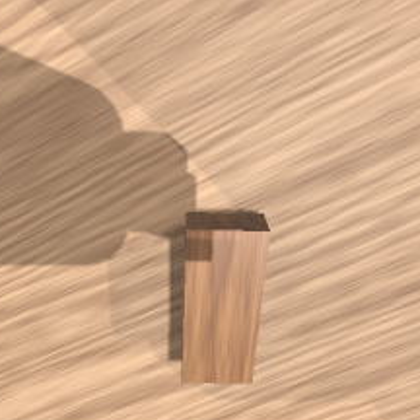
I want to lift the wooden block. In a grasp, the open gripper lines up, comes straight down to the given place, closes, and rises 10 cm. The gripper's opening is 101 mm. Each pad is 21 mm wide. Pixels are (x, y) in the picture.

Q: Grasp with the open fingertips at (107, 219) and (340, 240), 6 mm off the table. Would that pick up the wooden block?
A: Yes
